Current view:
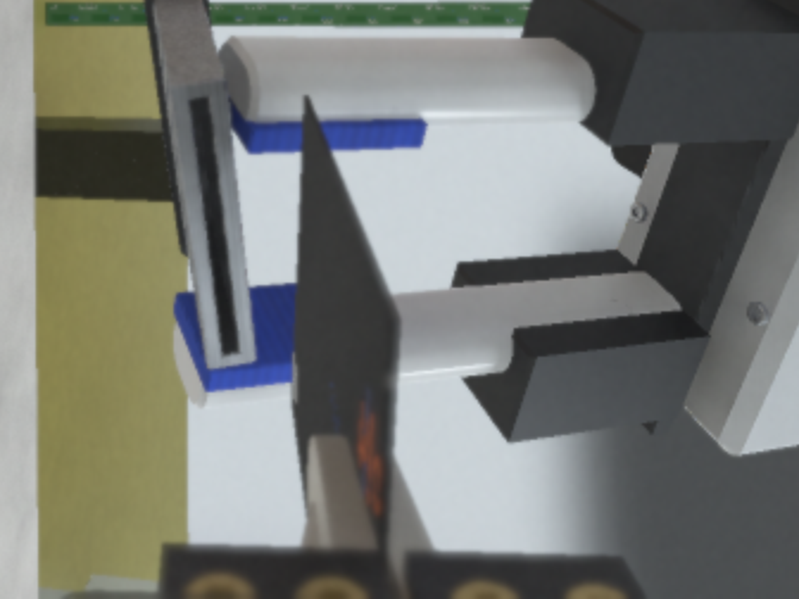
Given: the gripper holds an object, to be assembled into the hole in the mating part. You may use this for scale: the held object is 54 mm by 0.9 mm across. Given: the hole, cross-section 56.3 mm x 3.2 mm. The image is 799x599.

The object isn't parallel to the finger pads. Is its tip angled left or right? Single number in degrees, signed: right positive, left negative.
0

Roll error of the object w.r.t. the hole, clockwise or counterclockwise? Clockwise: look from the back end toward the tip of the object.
clockwise

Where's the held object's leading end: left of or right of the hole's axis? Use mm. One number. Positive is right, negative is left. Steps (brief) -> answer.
Tip at x=299, y=252, hole at x=216, y=236
Gap along the axis ≈ 9.3 mm
Pushed straight in, it lands at x=288, y=218
Its miss has a component of 74.3 px right
Scale that way ≈ 5.69 px/mm
Offset = 74.3 / 5.69 = 13.1 mm
Final answer: 13.1

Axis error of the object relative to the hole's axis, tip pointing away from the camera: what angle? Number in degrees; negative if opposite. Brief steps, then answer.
If it were straight, the object would be seen about 41° from end-on
It's seen about 21° from end-on
Its back end leans 41 - 21 = 20° towards the camera, so its tip points away from the camera
Final answer: 20

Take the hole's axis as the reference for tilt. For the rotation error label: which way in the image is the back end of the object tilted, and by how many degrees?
Left, 3°

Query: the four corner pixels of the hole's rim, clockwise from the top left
x=189, y=100, x=209, y=97, x=239, y=353, x=222, y=356

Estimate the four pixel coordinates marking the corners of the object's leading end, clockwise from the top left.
x=302, y=102, x=308, y=103, x=296, y=395, x=291, y=395

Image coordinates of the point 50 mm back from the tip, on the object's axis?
x=331, y=405

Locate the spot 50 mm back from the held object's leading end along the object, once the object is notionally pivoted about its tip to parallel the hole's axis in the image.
x=384, y=510

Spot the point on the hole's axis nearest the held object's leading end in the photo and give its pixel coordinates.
x=223, y=270
